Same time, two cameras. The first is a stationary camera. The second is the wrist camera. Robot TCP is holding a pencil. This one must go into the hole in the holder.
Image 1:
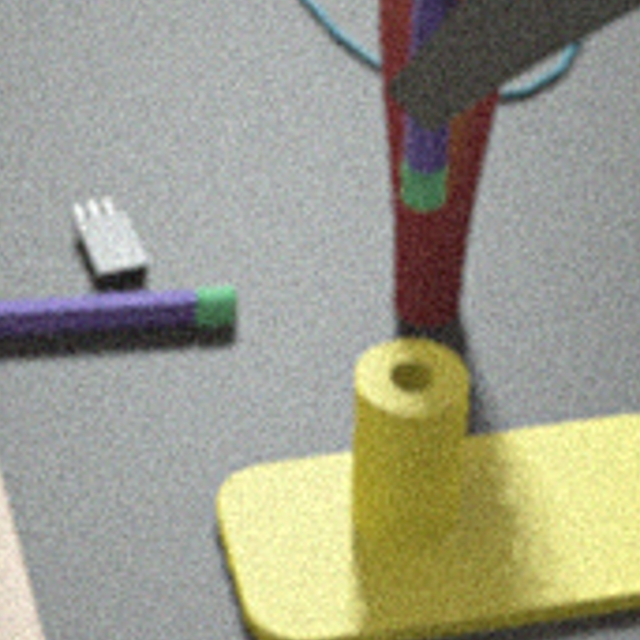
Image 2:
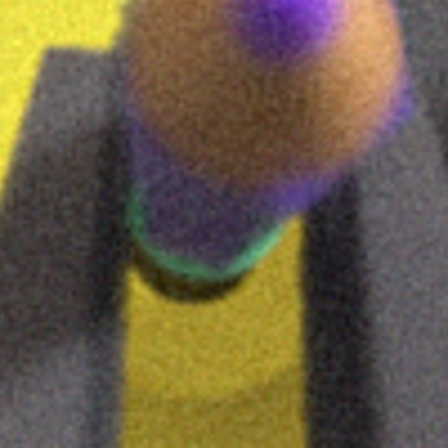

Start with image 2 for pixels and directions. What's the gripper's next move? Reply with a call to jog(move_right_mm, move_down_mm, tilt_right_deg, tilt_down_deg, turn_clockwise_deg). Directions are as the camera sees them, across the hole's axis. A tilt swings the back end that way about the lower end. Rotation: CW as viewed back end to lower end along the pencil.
jog(0.0, 0.2, 0, 0, 0)
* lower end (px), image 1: (422, 200)
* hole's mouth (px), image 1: (412, 376)
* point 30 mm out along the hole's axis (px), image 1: (419, 259)
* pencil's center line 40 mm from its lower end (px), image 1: (433, 27)
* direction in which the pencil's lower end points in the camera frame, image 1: [0.00, 0.78, 0.62]
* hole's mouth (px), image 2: (193, 236)
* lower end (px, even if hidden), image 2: (207, 201)
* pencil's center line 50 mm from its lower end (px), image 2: (235, 132)
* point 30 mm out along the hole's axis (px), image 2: (201, 217)
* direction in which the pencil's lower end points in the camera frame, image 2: [0.05, 0.00, 1.00]
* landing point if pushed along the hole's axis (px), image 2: (194, 234)
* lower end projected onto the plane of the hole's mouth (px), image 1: (411, 376)

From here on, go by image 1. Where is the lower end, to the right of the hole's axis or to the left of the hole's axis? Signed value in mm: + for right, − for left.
-0.1
